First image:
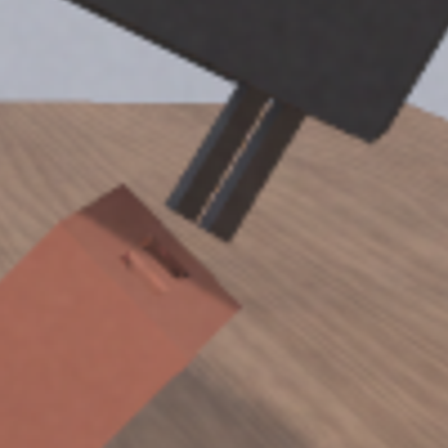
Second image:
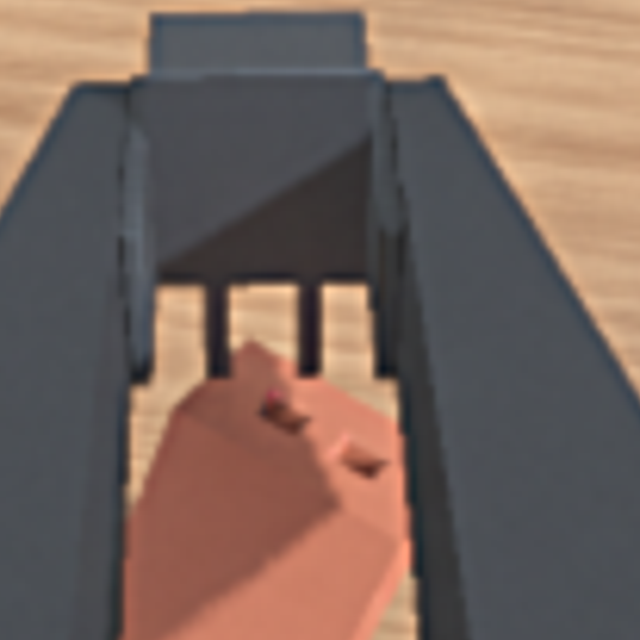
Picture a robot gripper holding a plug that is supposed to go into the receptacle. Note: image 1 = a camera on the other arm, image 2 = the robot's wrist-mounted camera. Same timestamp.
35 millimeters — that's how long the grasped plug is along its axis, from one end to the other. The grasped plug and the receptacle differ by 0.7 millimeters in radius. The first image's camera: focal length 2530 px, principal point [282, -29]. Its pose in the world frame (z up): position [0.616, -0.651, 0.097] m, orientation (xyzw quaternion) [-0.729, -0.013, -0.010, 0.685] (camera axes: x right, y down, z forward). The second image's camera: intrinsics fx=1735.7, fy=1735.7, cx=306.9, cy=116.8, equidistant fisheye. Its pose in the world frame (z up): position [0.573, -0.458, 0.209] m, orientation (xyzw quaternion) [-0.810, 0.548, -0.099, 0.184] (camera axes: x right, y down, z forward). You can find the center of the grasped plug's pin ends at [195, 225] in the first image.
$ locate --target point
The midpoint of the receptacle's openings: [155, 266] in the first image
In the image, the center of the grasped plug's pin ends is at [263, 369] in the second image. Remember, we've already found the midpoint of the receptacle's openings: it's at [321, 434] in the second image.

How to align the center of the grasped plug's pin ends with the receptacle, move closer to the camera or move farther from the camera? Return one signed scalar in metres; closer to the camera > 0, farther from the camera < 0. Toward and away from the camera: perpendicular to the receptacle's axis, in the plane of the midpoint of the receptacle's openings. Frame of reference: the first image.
+0.0072
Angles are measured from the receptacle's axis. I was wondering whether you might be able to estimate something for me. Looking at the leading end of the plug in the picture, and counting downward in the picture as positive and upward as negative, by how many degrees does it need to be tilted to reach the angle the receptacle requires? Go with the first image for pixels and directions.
-14°
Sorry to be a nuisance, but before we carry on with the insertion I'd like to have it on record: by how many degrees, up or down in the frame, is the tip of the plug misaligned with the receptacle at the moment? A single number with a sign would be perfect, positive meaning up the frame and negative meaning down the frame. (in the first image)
-14°
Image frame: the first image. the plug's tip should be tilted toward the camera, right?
no
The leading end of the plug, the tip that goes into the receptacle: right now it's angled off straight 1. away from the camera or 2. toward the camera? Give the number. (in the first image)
2
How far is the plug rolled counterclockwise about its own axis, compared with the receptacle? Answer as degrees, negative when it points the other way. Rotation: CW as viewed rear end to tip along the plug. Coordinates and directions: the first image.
+29
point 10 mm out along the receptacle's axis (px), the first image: [237, 185]
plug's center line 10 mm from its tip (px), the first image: [255, 126]
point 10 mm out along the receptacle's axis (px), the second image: [360, 348]
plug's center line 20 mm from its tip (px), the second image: [260, 190]
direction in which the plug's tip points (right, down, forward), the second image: [0.00, 0.82, 0.58]
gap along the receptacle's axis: 0.0032 m
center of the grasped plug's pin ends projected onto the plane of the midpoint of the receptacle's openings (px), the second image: [252, 396]
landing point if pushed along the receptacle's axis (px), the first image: [170, 250]
